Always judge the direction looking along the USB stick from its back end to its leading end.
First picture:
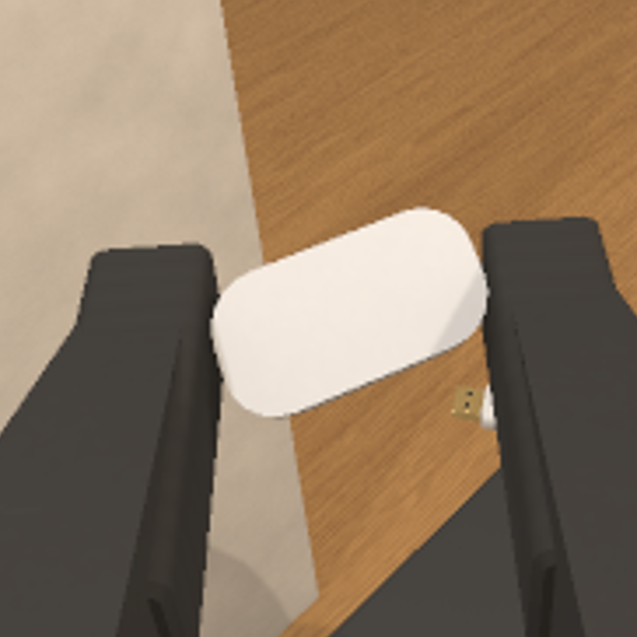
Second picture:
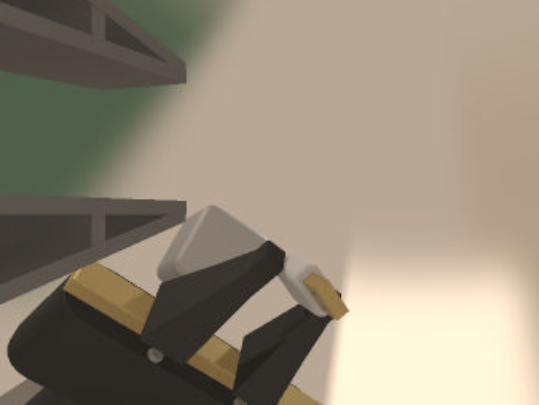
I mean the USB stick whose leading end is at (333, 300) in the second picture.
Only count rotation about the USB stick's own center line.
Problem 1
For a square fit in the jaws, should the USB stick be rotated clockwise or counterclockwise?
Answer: Clockwise
